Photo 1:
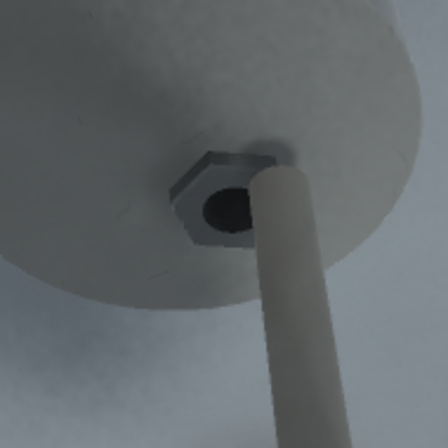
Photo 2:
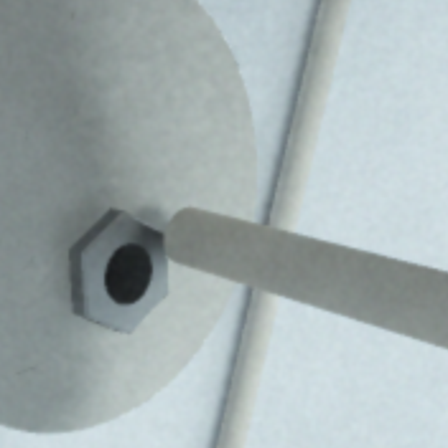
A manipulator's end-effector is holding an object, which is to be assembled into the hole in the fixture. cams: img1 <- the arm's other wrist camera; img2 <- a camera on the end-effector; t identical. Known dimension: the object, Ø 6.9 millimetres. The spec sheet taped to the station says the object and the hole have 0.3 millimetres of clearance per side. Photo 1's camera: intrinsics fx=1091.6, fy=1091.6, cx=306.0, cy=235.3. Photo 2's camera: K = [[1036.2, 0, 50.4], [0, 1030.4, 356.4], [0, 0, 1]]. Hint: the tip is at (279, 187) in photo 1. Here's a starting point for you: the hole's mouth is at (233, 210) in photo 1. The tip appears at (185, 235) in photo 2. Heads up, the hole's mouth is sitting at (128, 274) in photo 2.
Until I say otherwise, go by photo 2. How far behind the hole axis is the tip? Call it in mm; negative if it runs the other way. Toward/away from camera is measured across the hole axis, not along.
5.1
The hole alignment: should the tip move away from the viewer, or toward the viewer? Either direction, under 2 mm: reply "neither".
Toward
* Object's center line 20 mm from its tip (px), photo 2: (318, 273)
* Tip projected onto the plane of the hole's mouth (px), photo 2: (170, 232)
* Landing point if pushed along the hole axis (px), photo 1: (276, 171)
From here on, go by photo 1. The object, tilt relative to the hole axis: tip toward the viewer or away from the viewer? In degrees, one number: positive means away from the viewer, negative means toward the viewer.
-4
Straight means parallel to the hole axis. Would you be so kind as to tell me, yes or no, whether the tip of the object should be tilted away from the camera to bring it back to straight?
Yes
